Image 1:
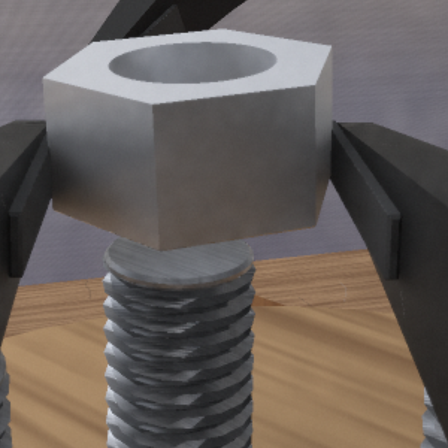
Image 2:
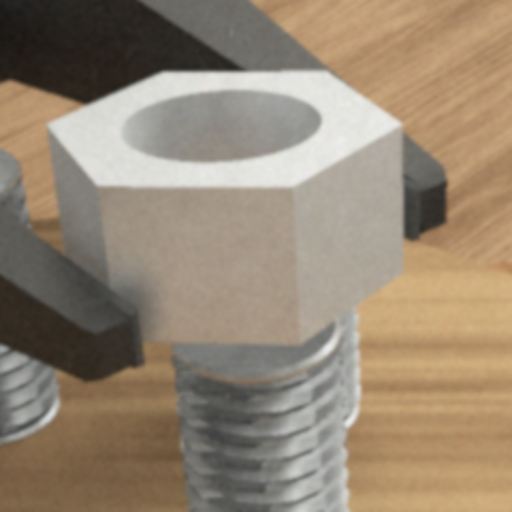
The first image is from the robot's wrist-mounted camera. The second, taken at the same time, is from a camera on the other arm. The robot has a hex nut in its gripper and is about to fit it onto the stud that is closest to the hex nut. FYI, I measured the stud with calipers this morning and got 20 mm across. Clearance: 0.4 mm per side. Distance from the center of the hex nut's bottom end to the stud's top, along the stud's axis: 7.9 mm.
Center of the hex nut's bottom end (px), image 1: (197, 191)
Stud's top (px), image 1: (178, 249)
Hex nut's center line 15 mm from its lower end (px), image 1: (193, 77)
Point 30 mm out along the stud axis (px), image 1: (177, 18)
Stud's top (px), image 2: (255, 327)
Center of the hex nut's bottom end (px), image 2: (233, 273)
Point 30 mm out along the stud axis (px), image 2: (237, 73)
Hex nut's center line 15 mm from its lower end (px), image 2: (223, 142)
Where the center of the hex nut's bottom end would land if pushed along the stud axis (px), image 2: (238, 334)
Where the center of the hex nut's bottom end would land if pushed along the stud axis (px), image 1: (197, 249)
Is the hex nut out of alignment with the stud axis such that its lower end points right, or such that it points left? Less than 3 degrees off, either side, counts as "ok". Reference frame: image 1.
ok
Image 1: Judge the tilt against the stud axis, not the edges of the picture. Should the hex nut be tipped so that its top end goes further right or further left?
right
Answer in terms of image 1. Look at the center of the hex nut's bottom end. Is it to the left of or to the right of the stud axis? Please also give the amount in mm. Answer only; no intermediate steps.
Right, 2 mm
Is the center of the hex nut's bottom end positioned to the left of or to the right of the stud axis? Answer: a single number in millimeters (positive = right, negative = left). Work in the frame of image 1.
2
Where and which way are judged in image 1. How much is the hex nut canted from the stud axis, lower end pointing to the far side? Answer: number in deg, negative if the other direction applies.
3
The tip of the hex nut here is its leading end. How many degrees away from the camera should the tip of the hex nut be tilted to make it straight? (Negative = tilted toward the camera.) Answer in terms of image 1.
-3°
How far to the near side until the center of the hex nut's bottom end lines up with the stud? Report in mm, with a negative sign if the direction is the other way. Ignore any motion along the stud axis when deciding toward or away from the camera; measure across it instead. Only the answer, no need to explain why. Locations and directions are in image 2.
-1
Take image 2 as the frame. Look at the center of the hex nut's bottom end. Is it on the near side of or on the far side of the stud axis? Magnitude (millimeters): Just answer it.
Near side, 1 mm
